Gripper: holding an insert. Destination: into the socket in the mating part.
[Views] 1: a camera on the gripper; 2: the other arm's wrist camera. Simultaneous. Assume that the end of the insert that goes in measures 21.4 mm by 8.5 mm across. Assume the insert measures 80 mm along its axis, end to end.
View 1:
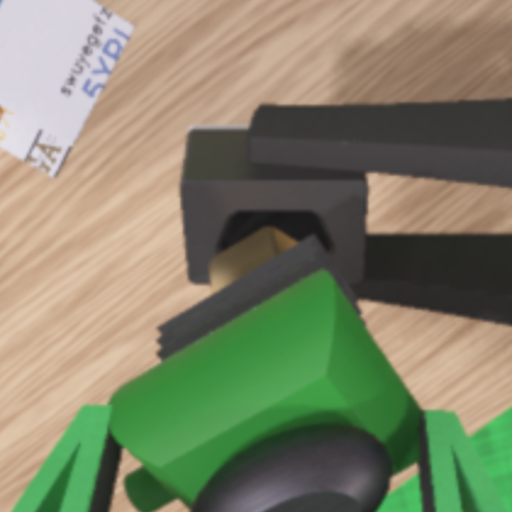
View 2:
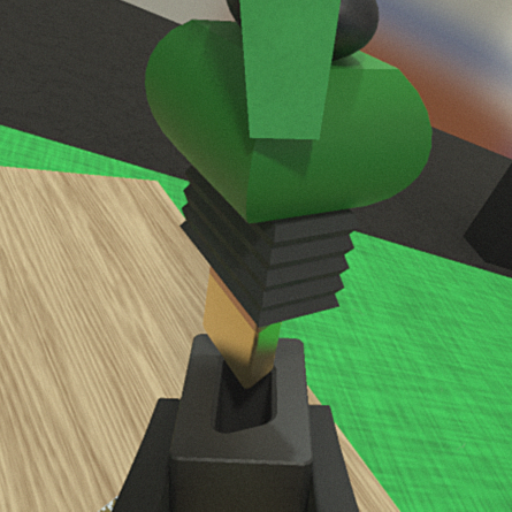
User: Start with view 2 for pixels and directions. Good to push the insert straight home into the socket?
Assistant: No. Swing the insert's back end 5.0 degrees to the left and 5.7 degrees further from the camera, pivoting on its leading end. Twist it 30.8 degrees clockwise, as seen from its back end. Shift the insert 1.8 mm to the right and 5.6 mm nearer to the camera. Then slide it straight in.
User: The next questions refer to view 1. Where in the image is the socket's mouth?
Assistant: (275, 235)
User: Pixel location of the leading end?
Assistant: (249, 256)
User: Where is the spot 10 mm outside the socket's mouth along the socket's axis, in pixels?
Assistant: (275, 262)
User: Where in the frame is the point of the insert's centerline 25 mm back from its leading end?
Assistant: (259, 320)
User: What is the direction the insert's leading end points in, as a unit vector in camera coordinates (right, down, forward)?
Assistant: [-0.16, -0.59, 0.79]
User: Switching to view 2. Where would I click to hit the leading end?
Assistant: (239, 351)
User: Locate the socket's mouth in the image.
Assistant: (245, 388)
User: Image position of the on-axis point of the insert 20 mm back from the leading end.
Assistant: (252, 274)
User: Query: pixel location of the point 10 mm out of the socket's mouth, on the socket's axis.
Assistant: (248, 348)
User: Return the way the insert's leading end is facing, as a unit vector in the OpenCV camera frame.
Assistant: [-0.16, 0.89, 0.43]
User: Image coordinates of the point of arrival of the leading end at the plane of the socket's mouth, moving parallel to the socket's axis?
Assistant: (238, 371)
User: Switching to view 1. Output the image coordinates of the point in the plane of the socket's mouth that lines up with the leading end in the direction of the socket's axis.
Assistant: (249, 243)
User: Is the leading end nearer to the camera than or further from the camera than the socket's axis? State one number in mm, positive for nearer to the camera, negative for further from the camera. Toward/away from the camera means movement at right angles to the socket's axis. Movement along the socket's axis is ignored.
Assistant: -2.1
